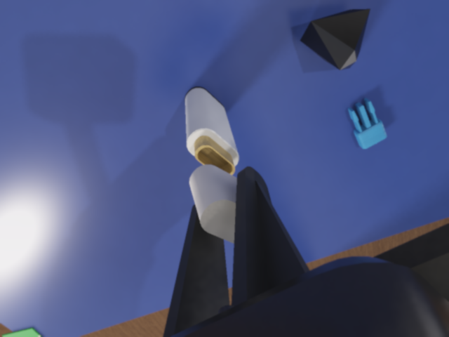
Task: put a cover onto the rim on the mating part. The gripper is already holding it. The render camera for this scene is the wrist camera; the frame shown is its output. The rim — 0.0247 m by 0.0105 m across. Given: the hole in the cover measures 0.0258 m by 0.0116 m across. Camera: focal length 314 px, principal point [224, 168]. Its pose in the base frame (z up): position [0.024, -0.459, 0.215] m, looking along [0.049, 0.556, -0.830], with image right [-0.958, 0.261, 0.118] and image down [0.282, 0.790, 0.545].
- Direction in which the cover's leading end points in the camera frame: [-0.23, -0.44, 0.87]
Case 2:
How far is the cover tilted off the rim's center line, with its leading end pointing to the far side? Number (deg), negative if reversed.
+5
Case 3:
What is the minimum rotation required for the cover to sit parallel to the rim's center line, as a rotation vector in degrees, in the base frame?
[-4, 8, 0]
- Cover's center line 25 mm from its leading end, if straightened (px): [225, 223]
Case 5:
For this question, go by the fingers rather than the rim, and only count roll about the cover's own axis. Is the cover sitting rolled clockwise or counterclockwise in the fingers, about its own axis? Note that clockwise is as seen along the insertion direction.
Counterclockwise
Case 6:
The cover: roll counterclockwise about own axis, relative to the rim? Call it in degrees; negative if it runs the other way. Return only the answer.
+9
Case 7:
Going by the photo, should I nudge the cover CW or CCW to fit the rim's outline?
Nudge it 9° CW.
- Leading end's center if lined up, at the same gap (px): [219, 186]
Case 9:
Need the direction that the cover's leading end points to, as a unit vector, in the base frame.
[0.14, 0.08, -0.99]
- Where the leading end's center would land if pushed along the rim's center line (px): [215, 162]
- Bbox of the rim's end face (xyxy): [194, 145, 235, 178]
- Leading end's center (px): [219, 186]
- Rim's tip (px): [215, 162]
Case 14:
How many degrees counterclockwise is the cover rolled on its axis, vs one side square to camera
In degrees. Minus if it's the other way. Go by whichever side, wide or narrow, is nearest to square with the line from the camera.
+34
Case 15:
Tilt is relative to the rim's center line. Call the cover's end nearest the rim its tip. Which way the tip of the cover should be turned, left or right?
It should be turned to the right.
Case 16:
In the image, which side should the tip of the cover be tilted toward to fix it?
Right
